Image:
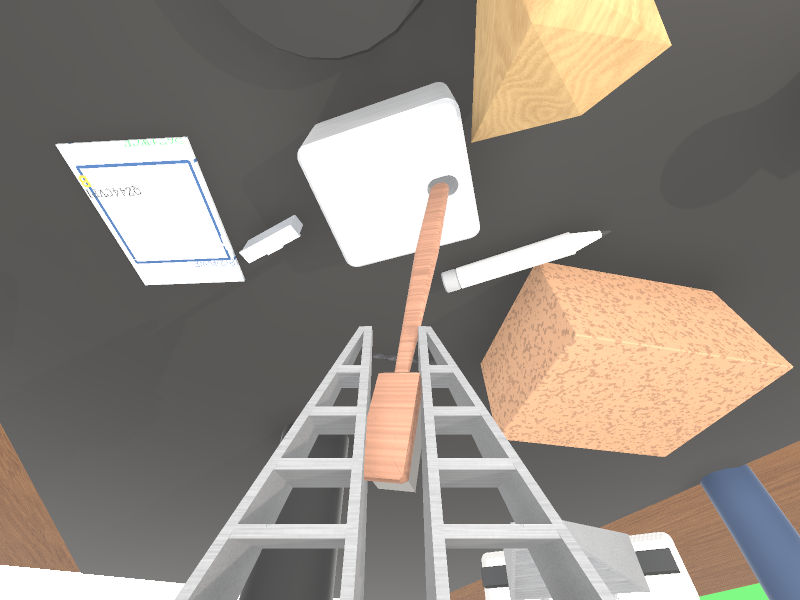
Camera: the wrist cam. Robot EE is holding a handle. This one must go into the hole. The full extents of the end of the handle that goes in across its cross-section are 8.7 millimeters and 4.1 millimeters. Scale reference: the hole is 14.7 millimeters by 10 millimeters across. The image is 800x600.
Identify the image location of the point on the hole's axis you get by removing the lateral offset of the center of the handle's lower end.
(442,187)
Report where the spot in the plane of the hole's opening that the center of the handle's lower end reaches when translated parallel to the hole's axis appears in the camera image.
(440,184)
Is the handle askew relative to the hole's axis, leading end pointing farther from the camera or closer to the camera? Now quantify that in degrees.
1 degree closer
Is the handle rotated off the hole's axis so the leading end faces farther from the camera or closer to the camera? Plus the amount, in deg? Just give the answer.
1 degree closer
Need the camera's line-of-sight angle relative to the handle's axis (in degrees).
26
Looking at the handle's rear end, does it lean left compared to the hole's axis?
Yes
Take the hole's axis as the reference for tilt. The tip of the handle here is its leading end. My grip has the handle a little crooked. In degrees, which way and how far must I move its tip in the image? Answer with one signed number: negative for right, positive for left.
11°
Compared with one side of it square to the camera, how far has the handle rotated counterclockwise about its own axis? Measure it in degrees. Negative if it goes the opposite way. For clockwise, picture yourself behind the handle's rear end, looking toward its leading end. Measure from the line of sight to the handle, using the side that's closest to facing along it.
23
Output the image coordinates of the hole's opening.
(442,187)
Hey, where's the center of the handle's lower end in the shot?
(440,185)
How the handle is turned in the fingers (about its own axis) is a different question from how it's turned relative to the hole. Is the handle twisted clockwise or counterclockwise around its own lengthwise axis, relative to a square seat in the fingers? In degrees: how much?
17 degrees counterclockwise
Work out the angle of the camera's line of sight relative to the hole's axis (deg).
24
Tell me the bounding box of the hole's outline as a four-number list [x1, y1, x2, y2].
[427, 175, 458, 198]
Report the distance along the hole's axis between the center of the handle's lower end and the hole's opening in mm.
1 mm
